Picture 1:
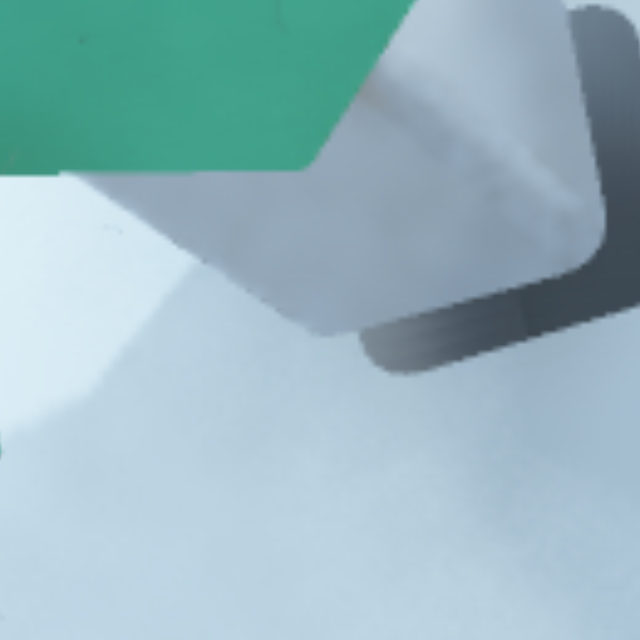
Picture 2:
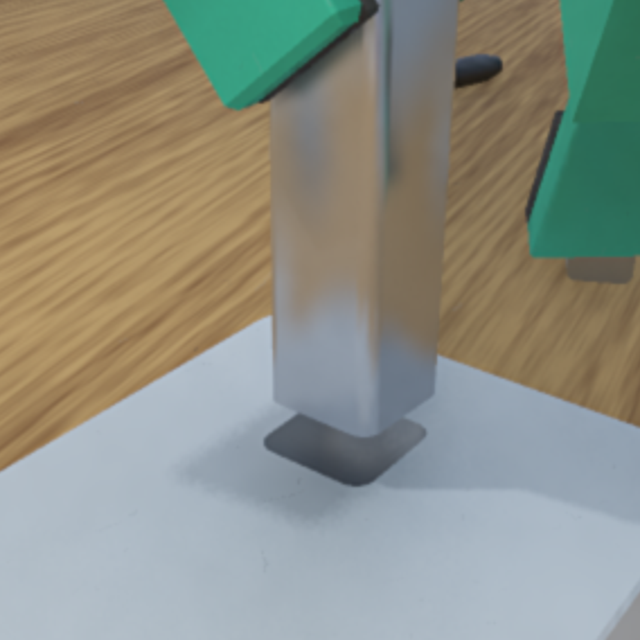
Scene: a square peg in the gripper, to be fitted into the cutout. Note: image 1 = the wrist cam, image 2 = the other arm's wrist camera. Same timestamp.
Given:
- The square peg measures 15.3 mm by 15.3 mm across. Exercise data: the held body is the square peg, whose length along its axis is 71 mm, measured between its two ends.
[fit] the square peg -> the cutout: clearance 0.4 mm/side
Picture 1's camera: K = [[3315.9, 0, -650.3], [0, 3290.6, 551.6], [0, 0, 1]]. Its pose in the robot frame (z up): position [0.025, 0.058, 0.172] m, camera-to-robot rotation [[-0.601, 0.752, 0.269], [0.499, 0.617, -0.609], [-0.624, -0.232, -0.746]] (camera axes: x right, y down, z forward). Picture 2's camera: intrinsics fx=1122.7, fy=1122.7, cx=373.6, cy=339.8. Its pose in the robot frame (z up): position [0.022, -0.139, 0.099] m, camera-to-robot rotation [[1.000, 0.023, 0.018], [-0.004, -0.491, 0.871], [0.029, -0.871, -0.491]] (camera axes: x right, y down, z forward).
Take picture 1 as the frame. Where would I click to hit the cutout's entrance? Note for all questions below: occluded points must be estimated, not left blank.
(497, 191)
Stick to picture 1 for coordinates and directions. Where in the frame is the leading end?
(423, 156)
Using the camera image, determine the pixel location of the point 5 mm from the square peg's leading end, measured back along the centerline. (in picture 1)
(385, 125)
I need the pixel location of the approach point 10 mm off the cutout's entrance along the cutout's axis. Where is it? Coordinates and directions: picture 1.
(418, 124)
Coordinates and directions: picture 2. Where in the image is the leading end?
(354, 393)
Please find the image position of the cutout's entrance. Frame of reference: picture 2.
(345, 436)
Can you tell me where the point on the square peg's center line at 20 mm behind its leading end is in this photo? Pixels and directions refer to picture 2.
(358, 239)
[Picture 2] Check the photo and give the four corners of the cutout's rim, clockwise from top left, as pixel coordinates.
(253, 444), (332, 388), (435, 429), (361, 492)
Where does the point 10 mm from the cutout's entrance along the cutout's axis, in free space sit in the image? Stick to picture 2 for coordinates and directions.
(347, 367)
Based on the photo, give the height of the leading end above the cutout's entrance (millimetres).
6.7
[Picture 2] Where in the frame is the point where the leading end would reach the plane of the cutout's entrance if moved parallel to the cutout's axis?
(353, 439)
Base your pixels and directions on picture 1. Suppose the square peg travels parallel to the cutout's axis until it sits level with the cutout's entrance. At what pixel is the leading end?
(475, 200)
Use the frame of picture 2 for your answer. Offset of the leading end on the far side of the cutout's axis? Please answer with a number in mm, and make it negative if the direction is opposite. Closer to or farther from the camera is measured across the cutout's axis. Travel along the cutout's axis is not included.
-0.6
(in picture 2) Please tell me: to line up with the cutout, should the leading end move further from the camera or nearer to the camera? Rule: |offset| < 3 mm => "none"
none
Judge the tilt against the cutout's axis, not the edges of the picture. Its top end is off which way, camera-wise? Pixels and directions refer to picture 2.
Away from the camera.
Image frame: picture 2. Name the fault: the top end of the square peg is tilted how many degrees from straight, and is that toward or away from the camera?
3 degrees away from the camera
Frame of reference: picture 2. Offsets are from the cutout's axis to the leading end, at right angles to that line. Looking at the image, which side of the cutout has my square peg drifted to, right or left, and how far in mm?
Right, 1.0 mm
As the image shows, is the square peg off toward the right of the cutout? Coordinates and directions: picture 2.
Yes
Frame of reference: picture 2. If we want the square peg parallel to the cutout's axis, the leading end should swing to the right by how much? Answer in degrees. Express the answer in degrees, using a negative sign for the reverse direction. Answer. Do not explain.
0
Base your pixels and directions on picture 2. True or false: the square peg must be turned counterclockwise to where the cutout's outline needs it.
True
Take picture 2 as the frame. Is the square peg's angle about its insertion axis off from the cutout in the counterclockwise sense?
No.
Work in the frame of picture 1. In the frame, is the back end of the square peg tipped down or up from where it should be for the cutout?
down
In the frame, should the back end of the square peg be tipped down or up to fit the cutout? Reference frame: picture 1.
up
